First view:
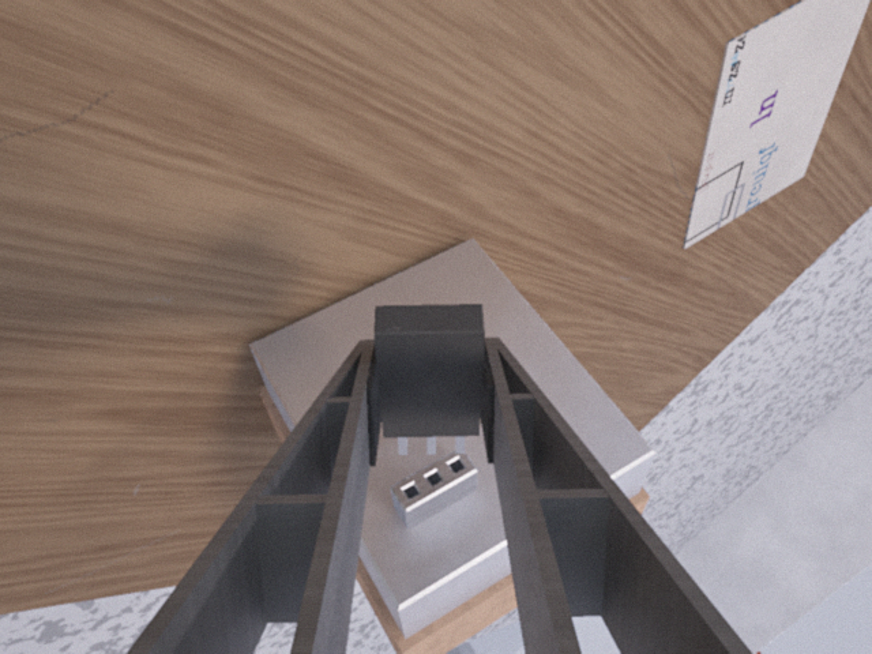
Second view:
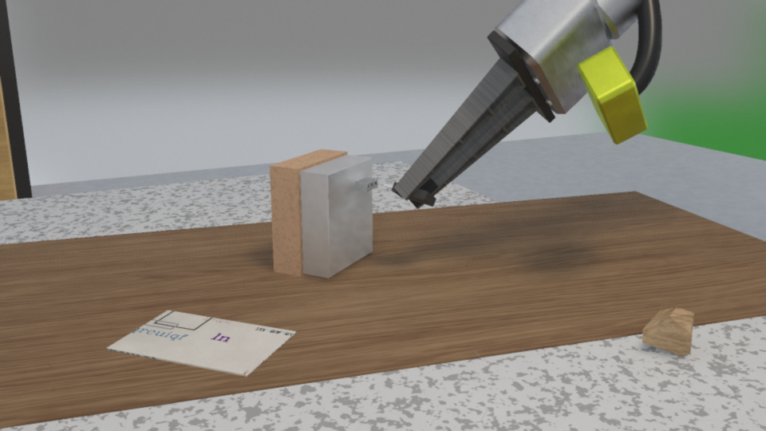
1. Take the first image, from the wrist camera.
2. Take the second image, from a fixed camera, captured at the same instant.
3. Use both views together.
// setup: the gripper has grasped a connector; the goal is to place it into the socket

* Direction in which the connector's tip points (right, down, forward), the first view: [0.01, 0.69, 0.72]
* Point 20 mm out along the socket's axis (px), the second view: (398, 188)
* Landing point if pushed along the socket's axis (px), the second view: (372, 185)
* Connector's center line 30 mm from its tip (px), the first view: (429, 336)
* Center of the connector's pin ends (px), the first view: (431, 450)
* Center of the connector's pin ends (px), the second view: (387, 186)

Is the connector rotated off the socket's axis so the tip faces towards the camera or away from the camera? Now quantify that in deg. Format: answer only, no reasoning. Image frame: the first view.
Towards, 8 degrees
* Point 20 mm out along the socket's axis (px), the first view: (430, 428)
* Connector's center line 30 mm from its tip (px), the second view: (425, 197)
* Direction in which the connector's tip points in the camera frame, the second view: [-0.83, -0.26, 0.49]

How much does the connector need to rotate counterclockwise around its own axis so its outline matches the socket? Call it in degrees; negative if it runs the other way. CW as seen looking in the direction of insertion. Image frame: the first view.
+30

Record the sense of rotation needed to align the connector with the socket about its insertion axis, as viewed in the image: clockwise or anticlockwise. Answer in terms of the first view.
anticlockwise
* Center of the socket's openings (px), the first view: (434, 477)
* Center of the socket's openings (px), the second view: (372, 185)
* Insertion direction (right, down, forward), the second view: [-0.89, -0.13, 0.44]
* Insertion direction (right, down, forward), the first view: [0.03, 0.58, 0.81]

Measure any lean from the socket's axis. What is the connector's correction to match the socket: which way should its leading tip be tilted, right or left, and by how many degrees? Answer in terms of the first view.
Right, 2 degrees

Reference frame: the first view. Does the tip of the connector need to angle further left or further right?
Further right
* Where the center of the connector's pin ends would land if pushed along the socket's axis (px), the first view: (433, 478)
